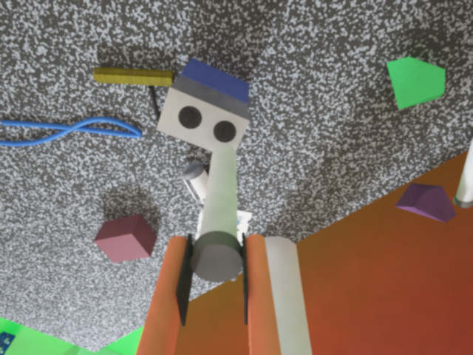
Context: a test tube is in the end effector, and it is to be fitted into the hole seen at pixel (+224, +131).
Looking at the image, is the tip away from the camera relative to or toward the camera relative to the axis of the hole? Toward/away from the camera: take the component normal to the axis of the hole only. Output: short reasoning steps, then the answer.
Tip at (224, 155), hole at (224, 131)
Gap along the axis ≈ 21.0 mm
Pushed straight in, it lands at (224, 145)
Its miss has a component of 13.5 px away from the camera
Scale that way ≈ 1.09 px/mm
Offset = 13.5 / 1.09 = 12.4 mm
Answer: Away

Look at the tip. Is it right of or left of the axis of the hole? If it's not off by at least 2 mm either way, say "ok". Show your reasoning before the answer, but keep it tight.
Tip at (224, 155), hole at (224, 131)
Gap along the axis ≈ 21.0 mm
Pushed straight in, it lands at (224, 145)
Its miss has a component of 1.2 px right
Scale that way ≈ 1.16 px/mm
Offset = 1.2 / 1.16 = 1.0 mm
Answer: ok

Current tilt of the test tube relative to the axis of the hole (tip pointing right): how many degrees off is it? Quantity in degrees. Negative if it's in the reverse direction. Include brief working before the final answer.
Tip at (224, 155)
50 mm back along its center line: (222, 186)
If it were straight, that would be at (222, 186)
The difference has a component of 0.0 px right
At about 1.53 px/mm, that's 0.0 / 1.53 = 0.0 mm
Its back end leans asin(0.0 / 50) = 0° that way
Answer: 0
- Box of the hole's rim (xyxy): [213, 120, 236, 142]
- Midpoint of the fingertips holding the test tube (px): (217, 247)
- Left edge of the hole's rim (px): (213, 130)
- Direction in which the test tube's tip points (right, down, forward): [-0.01, -0.48, 0.88]
